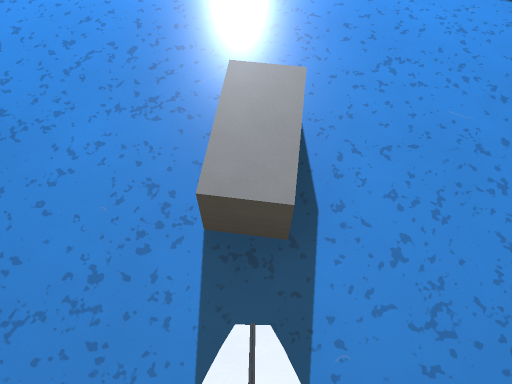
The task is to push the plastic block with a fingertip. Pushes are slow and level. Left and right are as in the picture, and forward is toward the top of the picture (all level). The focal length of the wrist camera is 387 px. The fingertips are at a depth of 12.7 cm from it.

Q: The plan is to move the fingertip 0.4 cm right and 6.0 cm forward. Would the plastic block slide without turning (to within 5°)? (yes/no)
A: yes

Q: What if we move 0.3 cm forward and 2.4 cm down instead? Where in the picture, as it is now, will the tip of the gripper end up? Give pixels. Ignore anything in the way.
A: (252, 344)

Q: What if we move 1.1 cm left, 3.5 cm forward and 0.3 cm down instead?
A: (224, 243)

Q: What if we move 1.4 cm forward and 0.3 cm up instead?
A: (252, 293)

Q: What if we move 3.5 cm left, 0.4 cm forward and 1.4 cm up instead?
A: (136, 315)
